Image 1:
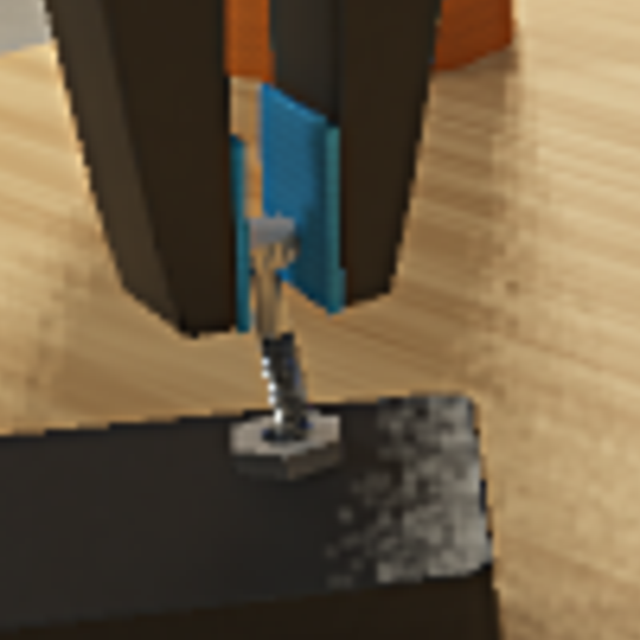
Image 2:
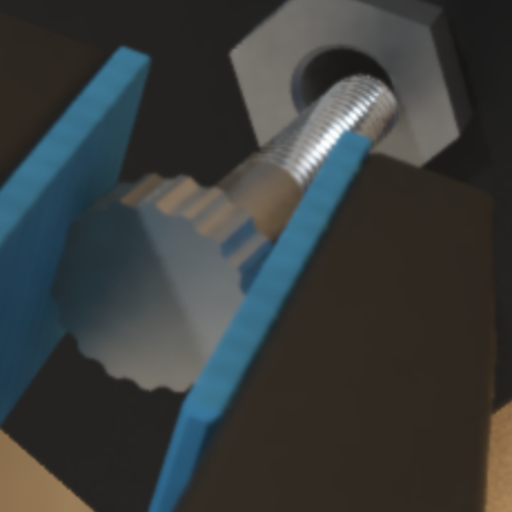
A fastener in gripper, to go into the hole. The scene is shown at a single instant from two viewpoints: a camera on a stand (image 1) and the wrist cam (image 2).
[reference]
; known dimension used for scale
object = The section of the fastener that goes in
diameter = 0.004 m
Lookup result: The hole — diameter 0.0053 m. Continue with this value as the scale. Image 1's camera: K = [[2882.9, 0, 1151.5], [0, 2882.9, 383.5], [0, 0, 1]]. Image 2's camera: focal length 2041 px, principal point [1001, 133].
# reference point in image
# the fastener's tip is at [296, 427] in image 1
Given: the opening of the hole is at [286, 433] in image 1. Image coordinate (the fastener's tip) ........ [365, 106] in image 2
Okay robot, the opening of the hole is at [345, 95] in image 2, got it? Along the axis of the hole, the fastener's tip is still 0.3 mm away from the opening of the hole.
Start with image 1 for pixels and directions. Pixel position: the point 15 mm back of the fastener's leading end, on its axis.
[268, 308]
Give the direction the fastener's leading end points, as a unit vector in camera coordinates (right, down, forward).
[0.07, 0.89, 0.46]
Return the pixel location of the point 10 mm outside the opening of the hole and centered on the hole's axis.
[275, 351]
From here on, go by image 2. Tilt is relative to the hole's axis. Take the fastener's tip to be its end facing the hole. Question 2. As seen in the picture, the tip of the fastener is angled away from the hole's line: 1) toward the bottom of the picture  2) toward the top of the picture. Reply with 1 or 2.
1
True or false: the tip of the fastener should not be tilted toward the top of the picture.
False
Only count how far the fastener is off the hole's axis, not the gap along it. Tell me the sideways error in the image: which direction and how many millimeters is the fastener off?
Right, 1.2 mm
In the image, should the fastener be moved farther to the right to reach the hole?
No
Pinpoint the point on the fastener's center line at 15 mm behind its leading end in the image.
[241, 216]
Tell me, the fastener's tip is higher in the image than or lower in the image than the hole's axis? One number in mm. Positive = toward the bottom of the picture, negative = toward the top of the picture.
0.5
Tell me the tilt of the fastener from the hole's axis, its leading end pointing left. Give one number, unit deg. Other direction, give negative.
-5.6
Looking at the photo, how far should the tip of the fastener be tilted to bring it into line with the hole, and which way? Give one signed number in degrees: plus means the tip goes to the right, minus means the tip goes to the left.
-5.6°
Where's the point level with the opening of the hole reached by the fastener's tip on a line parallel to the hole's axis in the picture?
[367, 104]
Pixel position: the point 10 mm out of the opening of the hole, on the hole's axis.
[284, 171]
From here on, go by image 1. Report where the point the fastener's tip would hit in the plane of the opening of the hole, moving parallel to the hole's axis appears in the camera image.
[296, 429]
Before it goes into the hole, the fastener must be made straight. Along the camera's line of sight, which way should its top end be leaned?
Away from the camera
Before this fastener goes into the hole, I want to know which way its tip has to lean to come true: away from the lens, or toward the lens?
Toward the lens
